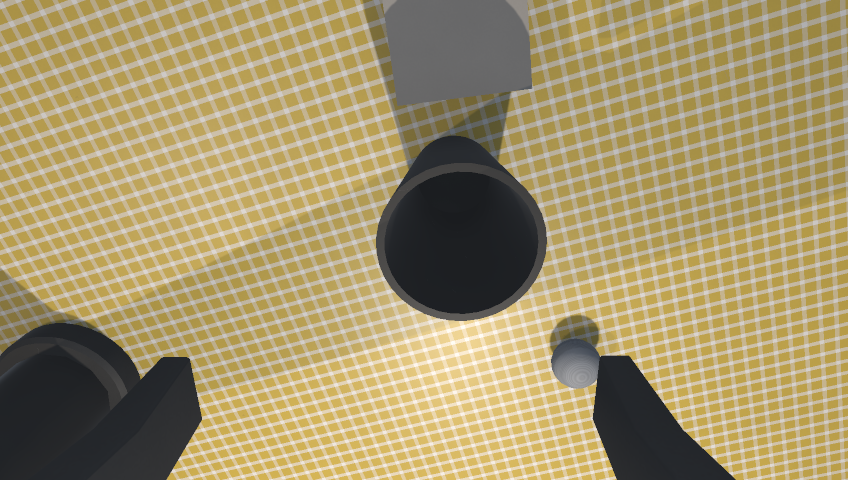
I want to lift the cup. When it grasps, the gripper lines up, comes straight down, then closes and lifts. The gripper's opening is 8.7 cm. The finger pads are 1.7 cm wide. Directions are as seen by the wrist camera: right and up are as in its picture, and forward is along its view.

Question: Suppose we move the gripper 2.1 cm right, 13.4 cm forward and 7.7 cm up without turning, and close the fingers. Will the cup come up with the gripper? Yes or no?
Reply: No

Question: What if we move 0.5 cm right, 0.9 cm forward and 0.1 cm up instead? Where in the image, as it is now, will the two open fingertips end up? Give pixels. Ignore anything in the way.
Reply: [234, 377] and [608, 376]

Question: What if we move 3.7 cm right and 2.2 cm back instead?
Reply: [349, 423] and [844, 423]
